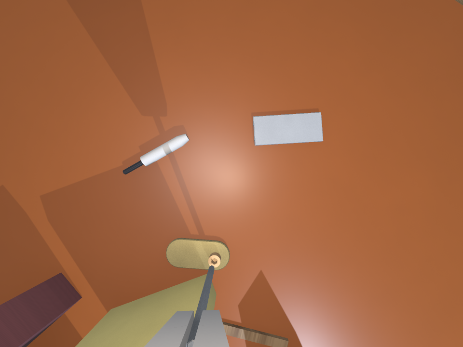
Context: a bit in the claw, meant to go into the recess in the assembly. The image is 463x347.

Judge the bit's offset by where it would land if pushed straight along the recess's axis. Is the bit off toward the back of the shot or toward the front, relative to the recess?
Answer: Toward the back

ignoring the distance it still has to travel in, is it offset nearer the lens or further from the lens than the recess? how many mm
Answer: further from the lens, 4 mm

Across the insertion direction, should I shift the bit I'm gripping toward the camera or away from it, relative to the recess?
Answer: I should shift it toward the camera.

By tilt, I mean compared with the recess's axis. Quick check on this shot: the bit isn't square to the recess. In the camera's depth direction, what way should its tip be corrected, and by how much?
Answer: Toward the camera, 7°

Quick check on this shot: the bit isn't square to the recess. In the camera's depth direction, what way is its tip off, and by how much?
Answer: Away from the camera, 7°

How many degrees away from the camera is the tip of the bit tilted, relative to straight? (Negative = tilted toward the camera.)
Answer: 7°
